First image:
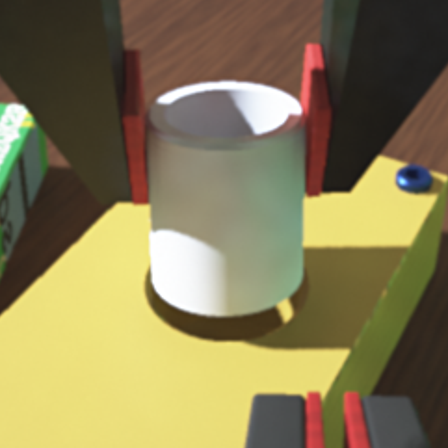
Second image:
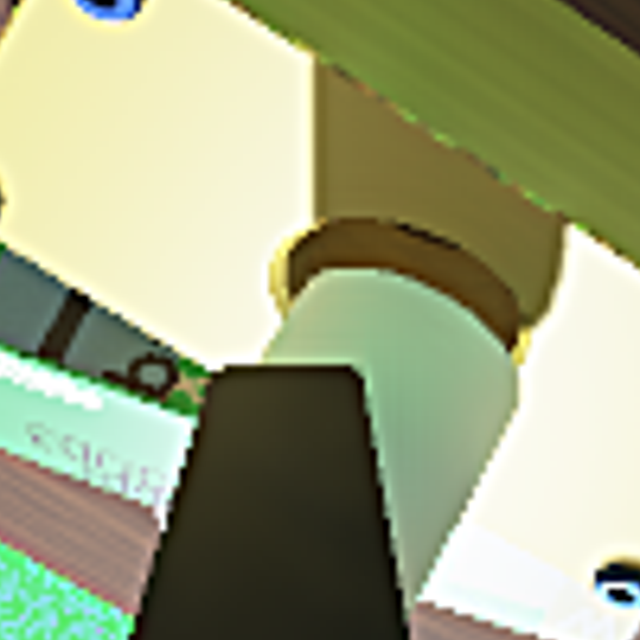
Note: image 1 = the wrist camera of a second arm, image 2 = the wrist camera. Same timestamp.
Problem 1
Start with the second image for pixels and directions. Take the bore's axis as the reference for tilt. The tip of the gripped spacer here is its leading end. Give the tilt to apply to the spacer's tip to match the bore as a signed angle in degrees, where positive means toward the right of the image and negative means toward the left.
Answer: -9°
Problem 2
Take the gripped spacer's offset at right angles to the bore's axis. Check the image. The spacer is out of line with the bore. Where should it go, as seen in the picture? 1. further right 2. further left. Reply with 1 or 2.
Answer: 2
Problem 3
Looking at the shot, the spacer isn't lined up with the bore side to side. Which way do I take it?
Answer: Left
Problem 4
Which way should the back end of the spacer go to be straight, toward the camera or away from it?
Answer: Toward the camera, by 3°.
